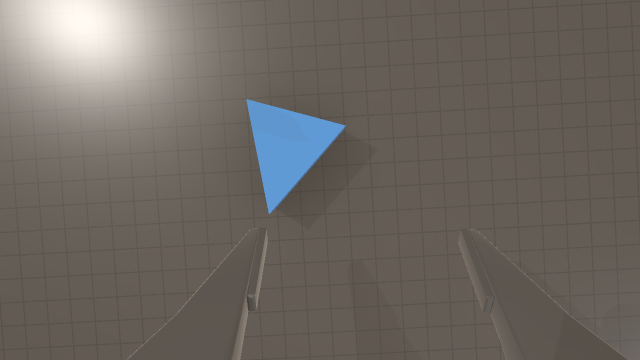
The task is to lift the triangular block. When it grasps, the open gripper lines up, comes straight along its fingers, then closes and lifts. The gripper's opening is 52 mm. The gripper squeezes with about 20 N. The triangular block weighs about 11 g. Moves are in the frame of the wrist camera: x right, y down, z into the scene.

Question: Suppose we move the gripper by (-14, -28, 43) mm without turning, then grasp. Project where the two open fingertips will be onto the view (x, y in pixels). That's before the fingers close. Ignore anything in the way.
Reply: (241, 144) and (386, 144)

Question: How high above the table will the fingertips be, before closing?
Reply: 5 mm

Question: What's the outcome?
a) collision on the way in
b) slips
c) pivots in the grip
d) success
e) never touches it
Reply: d

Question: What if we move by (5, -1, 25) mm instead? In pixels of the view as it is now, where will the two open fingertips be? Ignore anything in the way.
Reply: (290, 222) and (451, 222)

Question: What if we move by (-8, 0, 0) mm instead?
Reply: (236, 234) and (427, 235)
